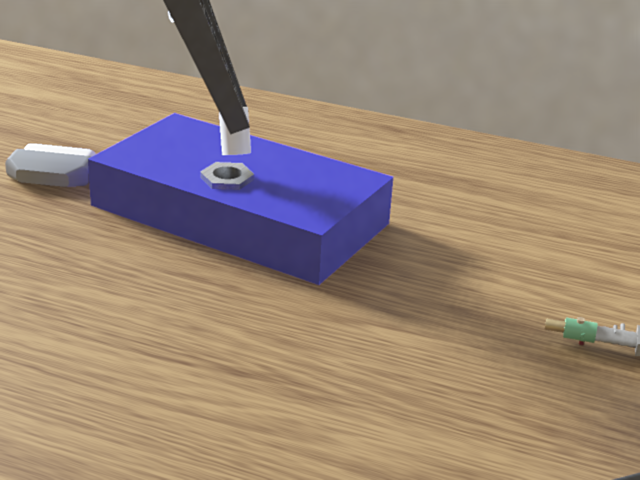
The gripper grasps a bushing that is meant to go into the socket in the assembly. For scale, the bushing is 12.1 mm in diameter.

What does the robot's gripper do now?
Tilt the bushing's back end 4.8 degrees right and 21.3 degrees towards the camera, pivoting on its tip. Move the bushing 4 mm left and 4 mm towards the camera. Then guide it straight in.

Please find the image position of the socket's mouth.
(227, 172)

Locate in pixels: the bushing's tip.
(236, 153)

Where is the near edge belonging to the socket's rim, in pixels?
(227, 179)

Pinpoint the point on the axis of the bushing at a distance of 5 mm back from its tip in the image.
(235, 141)

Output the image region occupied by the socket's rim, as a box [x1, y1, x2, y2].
[212, 166, 242, 179]

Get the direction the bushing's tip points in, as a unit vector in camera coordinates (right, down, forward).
[0.06, 0.99, 0.15]

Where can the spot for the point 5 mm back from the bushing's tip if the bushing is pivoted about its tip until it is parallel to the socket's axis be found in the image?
(237, 142)

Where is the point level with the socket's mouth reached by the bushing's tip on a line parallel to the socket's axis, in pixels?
(236, 168)
